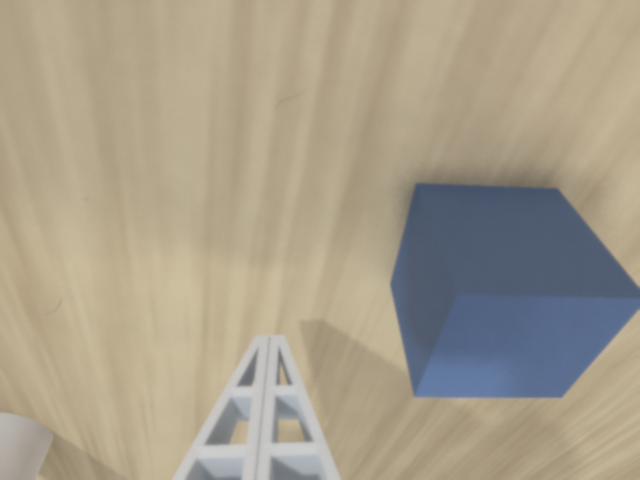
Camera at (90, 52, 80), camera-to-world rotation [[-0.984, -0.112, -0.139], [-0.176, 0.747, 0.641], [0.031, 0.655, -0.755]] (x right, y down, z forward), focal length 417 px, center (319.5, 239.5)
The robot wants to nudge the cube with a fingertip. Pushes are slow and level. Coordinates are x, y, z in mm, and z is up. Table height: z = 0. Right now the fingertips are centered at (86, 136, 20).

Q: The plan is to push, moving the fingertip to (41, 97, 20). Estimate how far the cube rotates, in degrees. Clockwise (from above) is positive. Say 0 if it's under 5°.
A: 42

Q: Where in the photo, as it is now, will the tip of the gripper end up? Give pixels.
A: (523, 239)

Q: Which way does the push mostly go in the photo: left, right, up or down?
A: right

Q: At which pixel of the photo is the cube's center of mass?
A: (488, 289)
